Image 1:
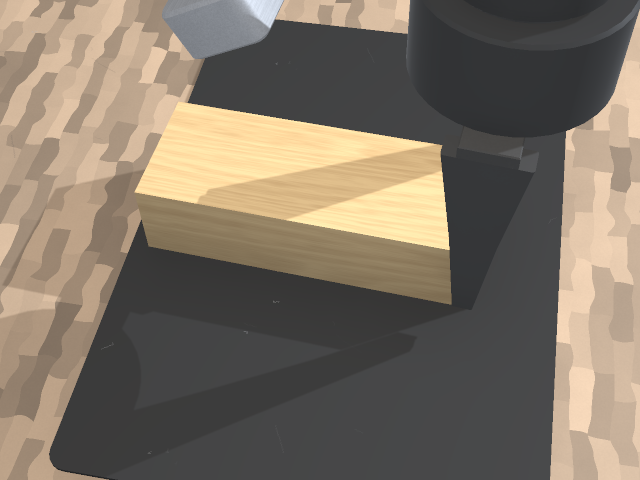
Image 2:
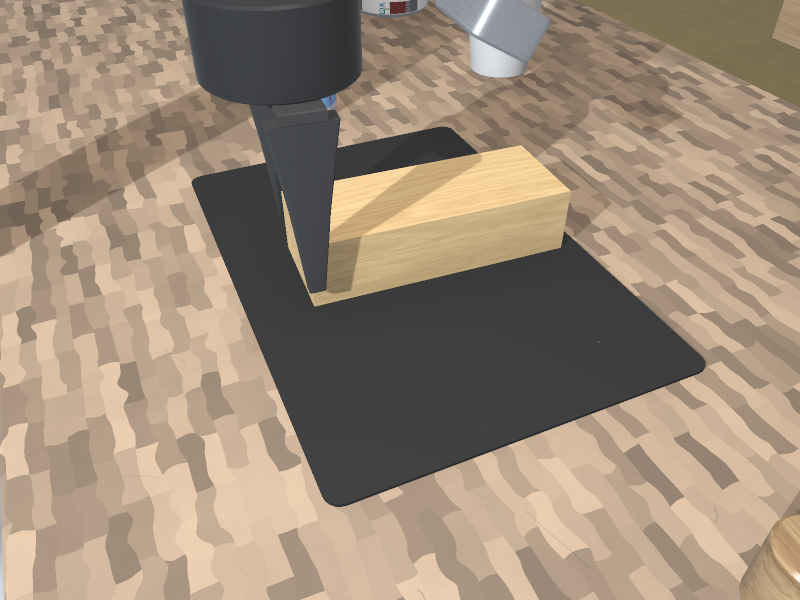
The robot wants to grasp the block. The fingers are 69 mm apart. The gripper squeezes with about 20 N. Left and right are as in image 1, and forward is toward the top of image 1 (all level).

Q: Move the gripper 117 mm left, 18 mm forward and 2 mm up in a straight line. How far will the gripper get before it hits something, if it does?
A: About 28 mm
